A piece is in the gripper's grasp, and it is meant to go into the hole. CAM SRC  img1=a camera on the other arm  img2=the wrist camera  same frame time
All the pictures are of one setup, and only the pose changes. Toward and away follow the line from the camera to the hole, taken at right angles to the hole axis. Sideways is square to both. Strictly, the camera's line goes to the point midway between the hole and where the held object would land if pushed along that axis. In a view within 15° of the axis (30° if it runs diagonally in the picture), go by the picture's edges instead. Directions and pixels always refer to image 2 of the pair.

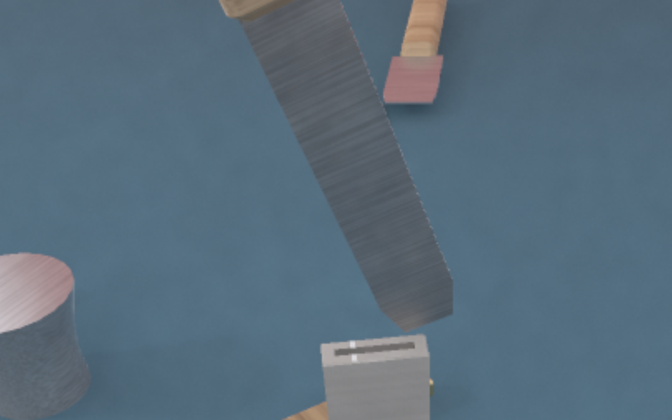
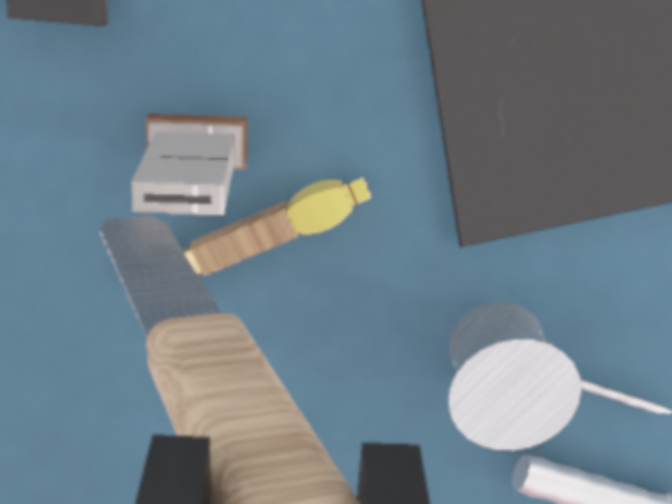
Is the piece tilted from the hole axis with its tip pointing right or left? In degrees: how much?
17° left
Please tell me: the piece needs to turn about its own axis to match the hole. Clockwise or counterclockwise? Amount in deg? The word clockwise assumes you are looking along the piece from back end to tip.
0°
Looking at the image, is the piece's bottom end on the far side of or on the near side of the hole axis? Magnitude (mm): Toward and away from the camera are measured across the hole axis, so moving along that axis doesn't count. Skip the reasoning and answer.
9 mm to the far side
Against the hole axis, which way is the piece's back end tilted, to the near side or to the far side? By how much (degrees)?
9° to the near side
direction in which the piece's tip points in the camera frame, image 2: [-0.30, -0.48, 0.82]
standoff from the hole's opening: 2 mm

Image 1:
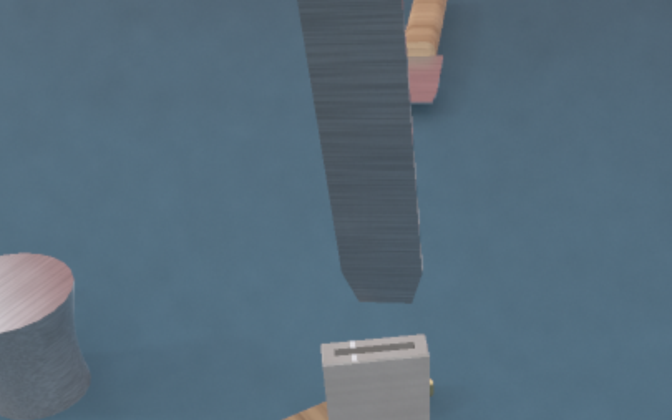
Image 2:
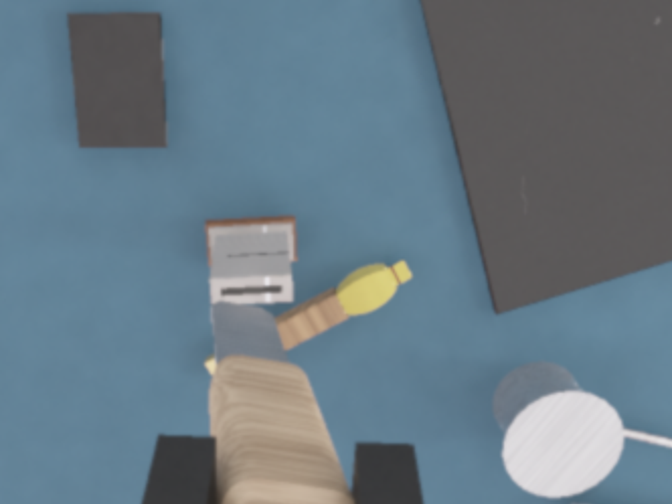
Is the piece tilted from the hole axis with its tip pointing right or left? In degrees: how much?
3° left
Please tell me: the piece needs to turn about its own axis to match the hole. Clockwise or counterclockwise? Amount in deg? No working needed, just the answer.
15° counterclockwise
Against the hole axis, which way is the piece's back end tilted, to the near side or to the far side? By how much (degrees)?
7° to the near side
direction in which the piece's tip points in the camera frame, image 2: [-0.08, -0.32, 0.94]
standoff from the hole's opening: 12 mm
